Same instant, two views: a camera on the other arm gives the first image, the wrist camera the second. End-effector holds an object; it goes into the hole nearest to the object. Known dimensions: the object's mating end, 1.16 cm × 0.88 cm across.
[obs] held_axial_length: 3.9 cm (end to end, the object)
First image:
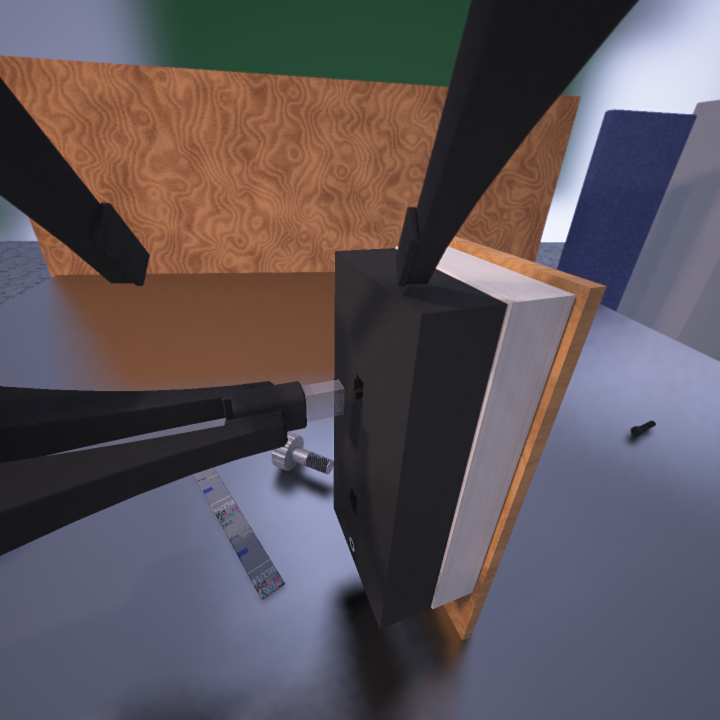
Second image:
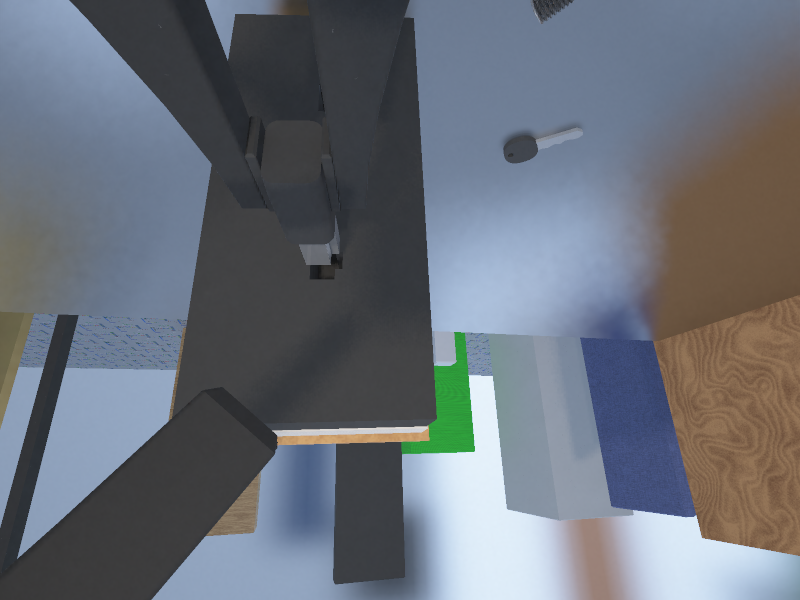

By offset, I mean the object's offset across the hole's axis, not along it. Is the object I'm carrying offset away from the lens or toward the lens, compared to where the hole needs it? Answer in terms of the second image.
It's offset away from the lens.

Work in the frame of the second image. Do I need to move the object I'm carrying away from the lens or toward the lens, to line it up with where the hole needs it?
I need to move it toward the lens.
